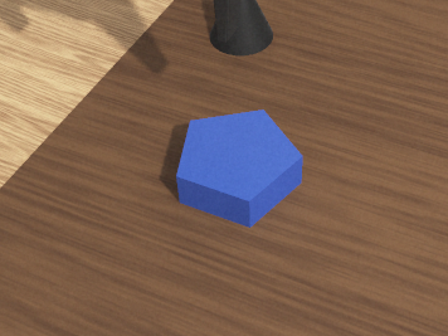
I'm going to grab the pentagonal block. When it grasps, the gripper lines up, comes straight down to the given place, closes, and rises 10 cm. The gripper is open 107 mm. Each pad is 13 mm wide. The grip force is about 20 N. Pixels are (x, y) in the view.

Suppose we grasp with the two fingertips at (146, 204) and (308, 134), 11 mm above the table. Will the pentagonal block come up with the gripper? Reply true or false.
true
